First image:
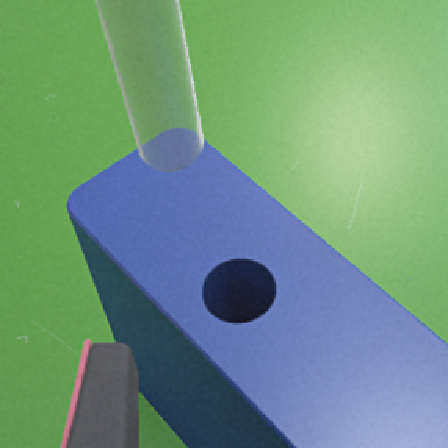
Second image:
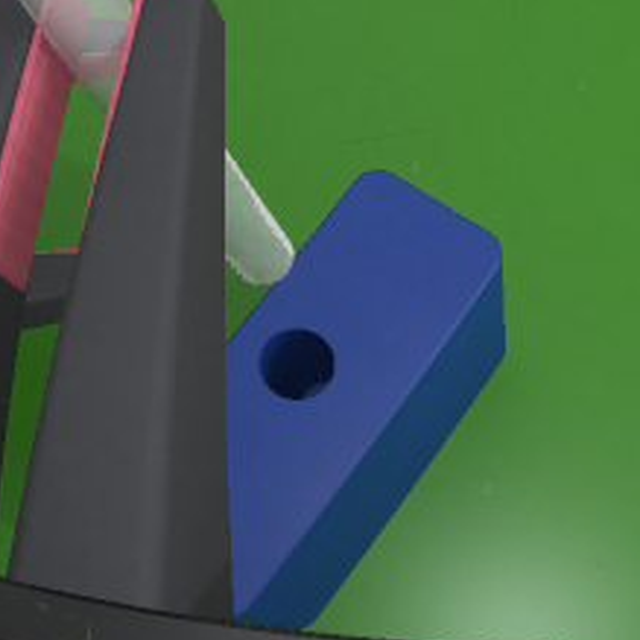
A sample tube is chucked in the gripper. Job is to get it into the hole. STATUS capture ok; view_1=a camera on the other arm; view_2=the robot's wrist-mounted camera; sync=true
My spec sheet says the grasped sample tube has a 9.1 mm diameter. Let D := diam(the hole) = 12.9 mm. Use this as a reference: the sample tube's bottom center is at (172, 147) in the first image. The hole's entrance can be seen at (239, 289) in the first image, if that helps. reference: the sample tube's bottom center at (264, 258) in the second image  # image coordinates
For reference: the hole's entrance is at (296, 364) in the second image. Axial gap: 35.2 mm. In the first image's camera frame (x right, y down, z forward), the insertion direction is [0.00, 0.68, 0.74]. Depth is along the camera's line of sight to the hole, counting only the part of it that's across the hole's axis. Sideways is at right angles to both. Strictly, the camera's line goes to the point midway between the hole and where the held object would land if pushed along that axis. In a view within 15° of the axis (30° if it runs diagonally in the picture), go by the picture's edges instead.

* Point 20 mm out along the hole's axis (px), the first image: (232, 222)
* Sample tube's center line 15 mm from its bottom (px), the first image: (155, 76)
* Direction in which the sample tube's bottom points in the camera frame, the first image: [0.02, 0.62, 0.78]
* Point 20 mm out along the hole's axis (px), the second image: (276, 335)
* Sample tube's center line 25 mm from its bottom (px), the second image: (217, 197)
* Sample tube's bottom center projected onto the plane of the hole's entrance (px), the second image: (301, 320)
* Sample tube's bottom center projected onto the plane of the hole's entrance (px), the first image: (195, 279)

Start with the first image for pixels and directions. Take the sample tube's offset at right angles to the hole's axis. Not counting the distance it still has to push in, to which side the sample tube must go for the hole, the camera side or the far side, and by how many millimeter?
To the camera side, 3.5 mm.

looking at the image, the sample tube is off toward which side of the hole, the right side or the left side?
the left side

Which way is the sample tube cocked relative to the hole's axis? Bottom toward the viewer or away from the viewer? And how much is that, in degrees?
4° away

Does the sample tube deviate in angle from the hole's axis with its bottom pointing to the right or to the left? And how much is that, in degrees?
2° right

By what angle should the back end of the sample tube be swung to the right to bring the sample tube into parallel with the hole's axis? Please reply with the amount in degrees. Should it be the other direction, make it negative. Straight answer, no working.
+2

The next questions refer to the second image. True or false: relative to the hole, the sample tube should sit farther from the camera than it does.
False
